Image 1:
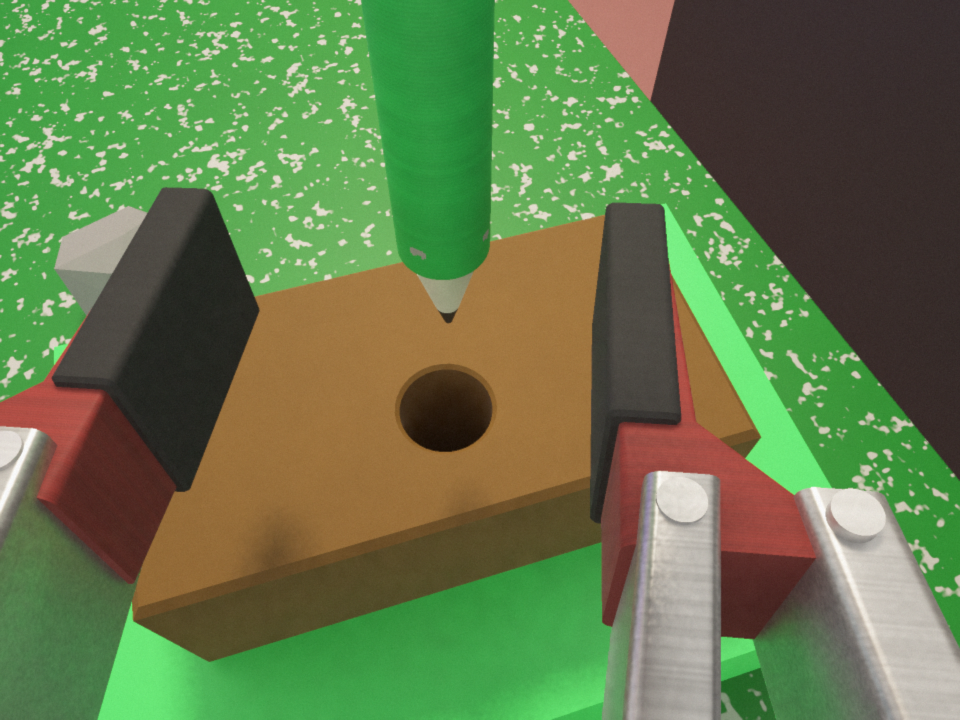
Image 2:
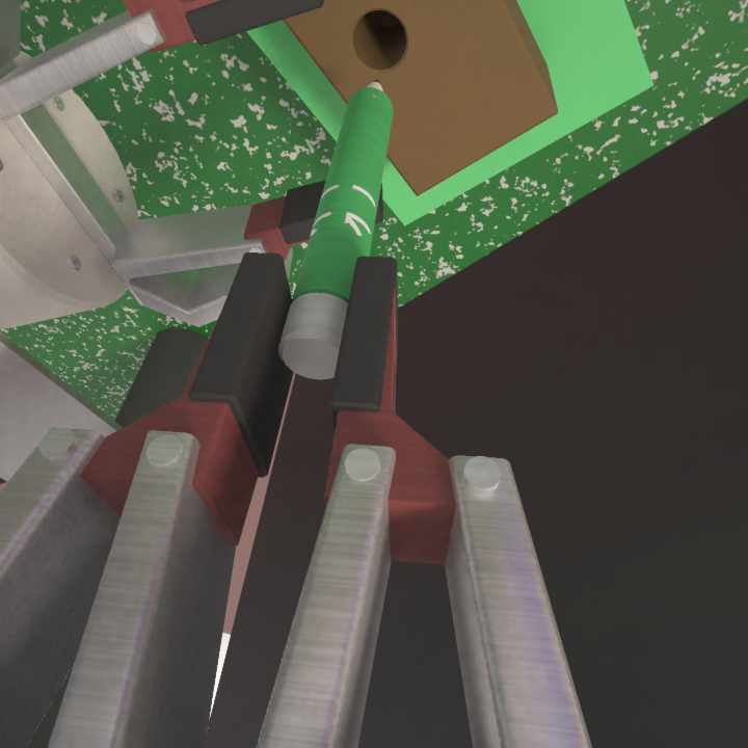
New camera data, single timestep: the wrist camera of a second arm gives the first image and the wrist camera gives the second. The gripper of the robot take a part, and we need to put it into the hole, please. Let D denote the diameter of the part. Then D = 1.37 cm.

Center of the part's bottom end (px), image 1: [448, 320]
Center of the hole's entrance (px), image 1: [445, 407]
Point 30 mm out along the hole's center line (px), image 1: [438, 324]
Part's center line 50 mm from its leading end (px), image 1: [432, 67]
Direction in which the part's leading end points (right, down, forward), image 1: [0.00, 0.52, 0.85]
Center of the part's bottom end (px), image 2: [376, 81]
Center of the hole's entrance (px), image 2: [379, 42]
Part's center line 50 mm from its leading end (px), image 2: [357, 166]
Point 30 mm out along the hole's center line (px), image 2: [370, 79]
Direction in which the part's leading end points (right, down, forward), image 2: [0.10, -0.78, 0.62]
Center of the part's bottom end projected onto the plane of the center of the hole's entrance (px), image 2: [385, 45]
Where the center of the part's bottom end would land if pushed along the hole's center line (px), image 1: [453, 400]
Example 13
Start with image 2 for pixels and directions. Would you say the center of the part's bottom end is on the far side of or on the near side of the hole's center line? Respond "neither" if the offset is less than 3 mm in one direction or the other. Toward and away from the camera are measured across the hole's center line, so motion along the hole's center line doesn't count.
neither
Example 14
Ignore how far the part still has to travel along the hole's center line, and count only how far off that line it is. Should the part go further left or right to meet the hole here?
left
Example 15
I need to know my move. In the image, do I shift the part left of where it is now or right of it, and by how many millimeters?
Left of it, 2.2 mm
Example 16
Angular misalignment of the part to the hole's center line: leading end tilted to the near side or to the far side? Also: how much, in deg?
0°
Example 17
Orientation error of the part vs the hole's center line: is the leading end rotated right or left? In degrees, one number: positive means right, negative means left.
0
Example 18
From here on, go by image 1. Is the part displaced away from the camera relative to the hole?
Yes
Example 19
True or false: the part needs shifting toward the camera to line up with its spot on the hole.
True
